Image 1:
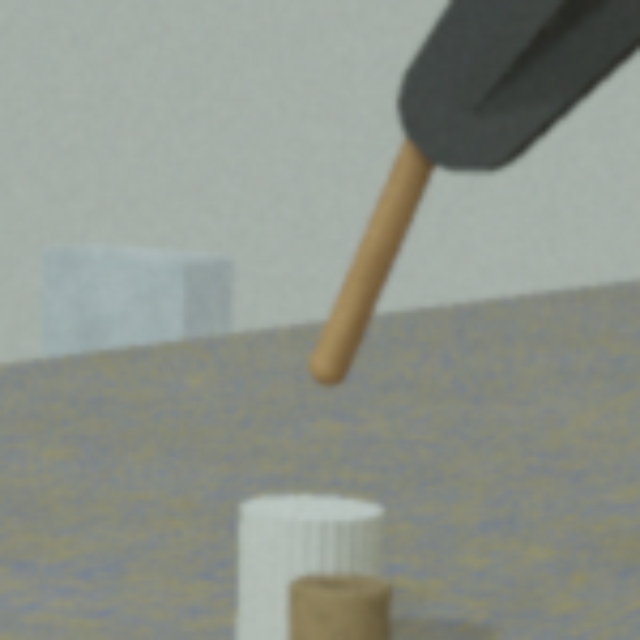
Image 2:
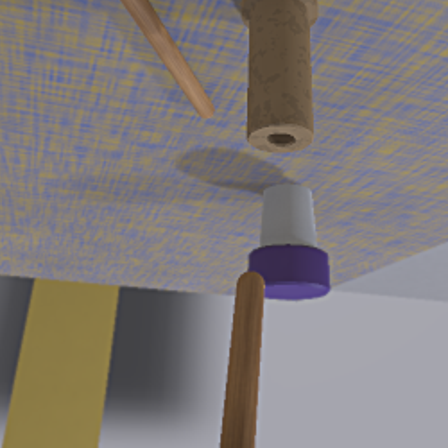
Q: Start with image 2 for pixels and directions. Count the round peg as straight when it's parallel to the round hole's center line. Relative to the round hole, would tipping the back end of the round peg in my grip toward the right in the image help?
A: Yes

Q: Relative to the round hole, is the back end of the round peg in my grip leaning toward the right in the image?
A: No

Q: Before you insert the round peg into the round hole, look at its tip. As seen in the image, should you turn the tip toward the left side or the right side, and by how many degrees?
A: The left side, 3 degrees

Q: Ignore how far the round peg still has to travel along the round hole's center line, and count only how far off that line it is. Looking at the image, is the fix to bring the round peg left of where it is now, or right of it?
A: The fix is to bring it right.

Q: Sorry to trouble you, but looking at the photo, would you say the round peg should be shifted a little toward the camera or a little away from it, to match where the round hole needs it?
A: toward

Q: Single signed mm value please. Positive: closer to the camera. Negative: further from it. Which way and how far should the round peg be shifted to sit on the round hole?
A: 4

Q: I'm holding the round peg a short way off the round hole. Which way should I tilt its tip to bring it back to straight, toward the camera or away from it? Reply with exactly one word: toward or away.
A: toward

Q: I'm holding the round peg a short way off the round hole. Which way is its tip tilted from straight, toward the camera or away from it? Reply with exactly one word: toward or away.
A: away
